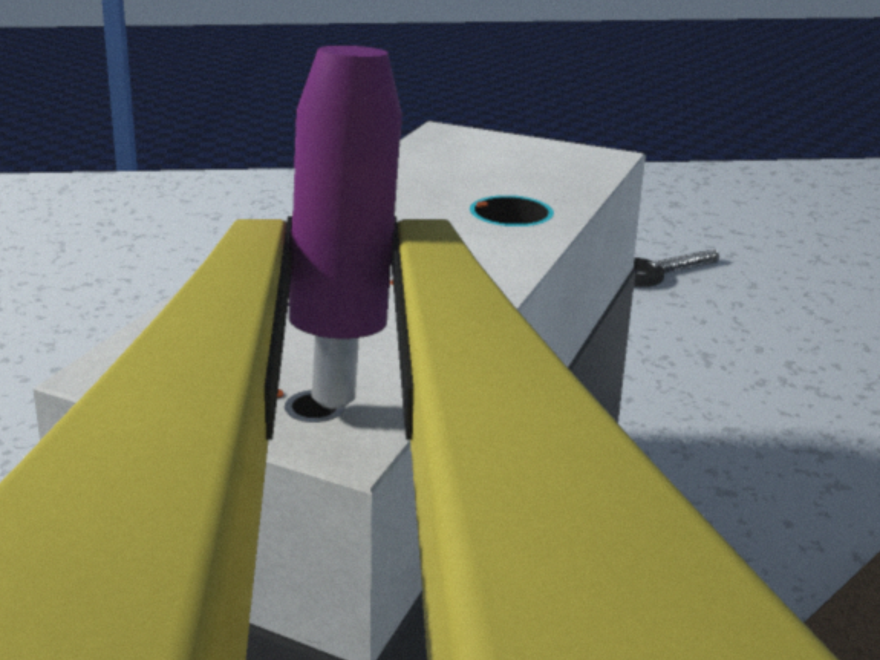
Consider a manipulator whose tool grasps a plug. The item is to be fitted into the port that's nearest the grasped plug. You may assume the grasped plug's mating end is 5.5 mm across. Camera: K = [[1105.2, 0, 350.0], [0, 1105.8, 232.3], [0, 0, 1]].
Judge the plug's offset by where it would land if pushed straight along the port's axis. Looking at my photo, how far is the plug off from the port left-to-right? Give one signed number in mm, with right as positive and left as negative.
+2 mm
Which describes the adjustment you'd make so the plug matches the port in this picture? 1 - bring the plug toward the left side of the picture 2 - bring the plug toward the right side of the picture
1
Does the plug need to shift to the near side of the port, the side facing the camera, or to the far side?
far
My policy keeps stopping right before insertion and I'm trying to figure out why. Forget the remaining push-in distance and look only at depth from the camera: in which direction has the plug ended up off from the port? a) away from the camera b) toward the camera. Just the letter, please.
b
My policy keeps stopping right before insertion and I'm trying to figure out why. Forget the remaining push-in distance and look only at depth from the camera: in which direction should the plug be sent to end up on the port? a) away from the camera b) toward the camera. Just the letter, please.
a
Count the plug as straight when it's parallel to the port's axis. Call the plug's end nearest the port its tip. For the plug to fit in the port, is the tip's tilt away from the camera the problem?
No
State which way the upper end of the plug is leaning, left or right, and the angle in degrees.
Right, 3.3 degrees
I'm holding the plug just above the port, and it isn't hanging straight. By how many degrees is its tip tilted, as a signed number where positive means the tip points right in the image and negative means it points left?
-3.3°
